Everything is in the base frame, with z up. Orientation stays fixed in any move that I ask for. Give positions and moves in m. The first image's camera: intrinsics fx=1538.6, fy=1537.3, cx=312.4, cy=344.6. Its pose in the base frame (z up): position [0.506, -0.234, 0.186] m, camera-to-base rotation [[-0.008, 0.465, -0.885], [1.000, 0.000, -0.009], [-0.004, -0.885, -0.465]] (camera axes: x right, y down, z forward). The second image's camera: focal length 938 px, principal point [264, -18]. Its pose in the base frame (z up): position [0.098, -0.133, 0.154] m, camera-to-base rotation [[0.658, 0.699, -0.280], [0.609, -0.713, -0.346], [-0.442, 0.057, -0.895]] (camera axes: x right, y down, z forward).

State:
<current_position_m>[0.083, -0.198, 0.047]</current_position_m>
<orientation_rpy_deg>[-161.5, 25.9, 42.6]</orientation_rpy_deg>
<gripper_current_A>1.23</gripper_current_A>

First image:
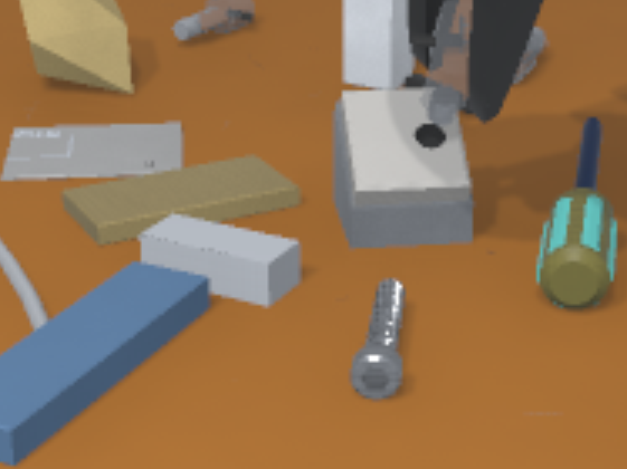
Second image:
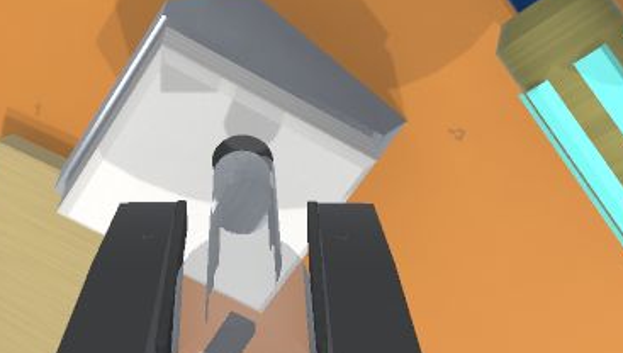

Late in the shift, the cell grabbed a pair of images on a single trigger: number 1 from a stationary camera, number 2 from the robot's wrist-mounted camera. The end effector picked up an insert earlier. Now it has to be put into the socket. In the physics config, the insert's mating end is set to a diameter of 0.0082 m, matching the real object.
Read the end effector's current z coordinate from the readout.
0.047
